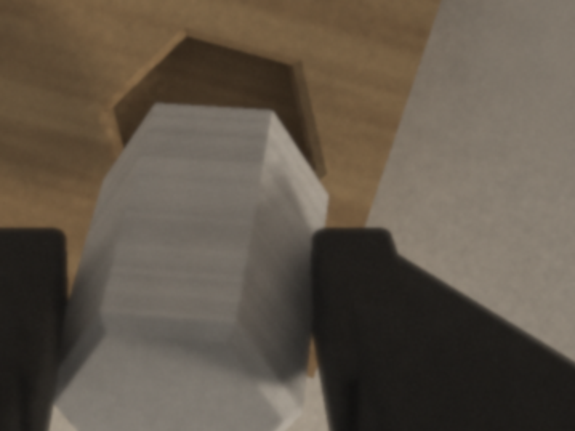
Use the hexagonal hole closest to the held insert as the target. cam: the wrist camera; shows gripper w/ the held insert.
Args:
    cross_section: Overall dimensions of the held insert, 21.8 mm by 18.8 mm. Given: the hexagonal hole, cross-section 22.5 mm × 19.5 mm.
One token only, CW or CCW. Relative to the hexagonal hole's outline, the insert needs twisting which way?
CW
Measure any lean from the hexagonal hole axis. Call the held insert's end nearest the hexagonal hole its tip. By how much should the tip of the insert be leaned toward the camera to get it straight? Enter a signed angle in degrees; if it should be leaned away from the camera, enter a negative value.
-20°
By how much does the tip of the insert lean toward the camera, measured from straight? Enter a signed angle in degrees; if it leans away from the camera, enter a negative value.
20°
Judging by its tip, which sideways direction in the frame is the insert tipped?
Right
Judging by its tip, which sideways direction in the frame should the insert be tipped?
Left
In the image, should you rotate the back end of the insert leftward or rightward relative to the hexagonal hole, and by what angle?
Rightward, 14°
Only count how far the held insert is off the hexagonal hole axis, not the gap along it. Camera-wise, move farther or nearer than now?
Nearer
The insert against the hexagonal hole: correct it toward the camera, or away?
toward the camera
